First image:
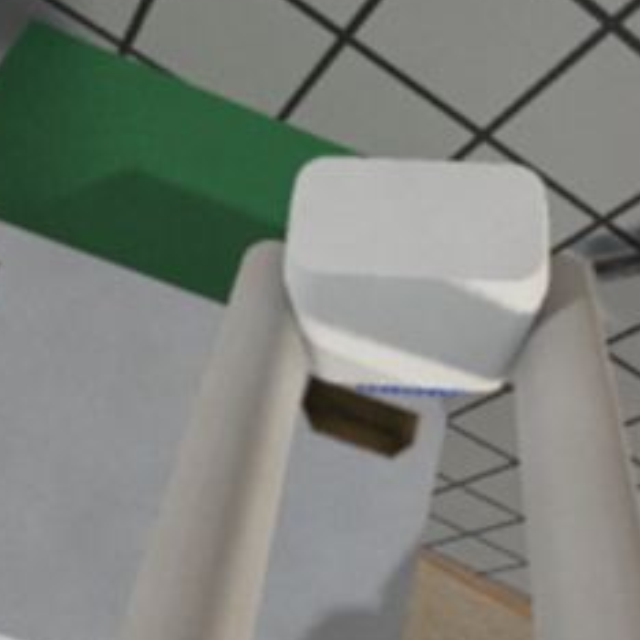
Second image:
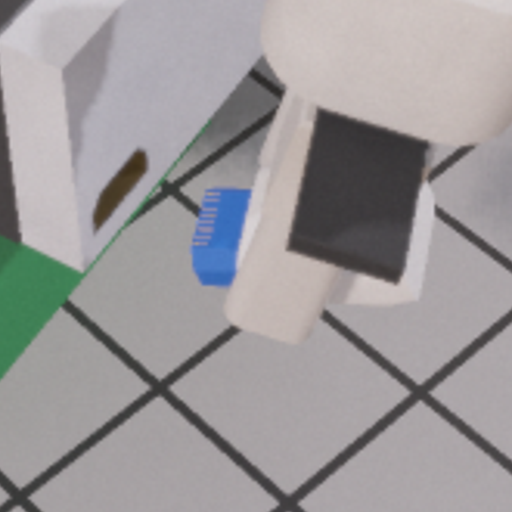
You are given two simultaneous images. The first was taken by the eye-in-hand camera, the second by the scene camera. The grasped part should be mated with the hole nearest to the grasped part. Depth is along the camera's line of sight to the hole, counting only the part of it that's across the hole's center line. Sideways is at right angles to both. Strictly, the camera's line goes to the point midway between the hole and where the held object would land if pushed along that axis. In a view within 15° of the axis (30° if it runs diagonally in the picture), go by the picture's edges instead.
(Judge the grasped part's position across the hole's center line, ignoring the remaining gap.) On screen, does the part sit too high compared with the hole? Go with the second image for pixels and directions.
No
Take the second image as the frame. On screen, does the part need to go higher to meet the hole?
Yes
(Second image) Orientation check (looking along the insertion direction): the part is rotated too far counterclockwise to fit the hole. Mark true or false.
True
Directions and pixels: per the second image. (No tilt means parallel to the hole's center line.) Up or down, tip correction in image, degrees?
Up 22°
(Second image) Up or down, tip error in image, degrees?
Down 22°
